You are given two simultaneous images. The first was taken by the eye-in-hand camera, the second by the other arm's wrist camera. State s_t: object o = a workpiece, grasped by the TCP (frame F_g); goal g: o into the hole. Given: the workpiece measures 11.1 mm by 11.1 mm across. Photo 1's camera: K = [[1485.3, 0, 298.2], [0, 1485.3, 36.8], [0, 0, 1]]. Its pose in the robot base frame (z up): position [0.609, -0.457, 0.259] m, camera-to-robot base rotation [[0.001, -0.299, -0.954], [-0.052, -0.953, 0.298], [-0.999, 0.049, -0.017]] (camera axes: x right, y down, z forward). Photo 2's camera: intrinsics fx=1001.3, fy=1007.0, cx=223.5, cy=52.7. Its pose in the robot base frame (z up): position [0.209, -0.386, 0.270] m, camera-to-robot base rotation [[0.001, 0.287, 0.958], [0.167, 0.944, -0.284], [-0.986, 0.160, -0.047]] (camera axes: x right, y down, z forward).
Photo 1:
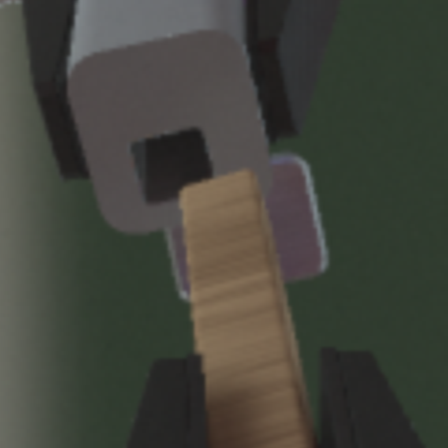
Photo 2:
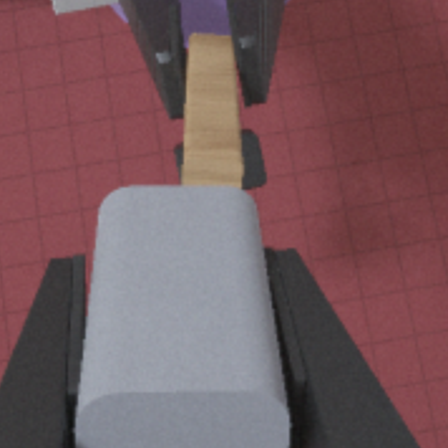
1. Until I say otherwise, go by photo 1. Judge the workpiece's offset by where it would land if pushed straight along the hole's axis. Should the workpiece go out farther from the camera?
Yes
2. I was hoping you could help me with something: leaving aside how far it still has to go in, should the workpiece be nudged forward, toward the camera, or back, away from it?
back
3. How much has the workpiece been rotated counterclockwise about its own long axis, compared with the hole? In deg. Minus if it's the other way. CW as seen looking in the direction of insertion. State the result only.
+3.1
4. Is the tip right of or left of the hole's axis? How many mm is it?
right, 7.4 mm
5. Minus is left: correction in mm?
-7.4 mm
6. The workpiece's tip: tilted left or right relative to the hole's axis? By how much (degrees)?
left, 1.8 degrees
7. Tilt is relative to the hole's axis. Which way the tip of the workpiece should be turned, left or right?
It should be turned to the right.
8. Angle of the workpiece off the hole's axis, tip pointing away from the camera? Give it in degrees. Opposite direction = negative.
+1.4
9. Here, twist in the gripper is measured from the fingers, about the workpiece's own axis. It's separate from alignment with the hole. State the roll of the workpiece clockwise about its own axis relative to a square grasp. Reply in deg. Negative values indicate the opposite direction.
-14.6
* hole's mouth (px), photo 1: (173, 167)
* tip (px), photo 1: (226, 211)
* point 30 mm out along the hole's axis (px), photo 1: (176, 269)
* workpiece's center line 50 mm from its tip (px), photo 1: (259, 418)
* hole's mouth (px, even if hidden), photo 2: (172, 237)
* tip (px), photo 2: (212, 186)
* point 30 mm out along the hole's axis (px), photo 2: (171, 152)
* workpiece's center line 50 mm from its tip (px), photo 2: (210, 79)
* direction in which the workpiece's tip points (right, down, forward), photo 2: [0.02, 0.38, -0.93]
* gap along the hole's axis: 17.0 mm
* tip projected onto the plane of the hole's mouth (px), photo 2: (216, 236)
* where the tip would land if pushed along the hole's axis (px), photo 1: (221, 157)
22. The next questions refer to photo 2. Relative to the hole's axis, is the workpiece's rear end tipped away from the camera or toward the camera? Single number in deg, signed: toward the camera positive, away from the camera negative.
-1.2
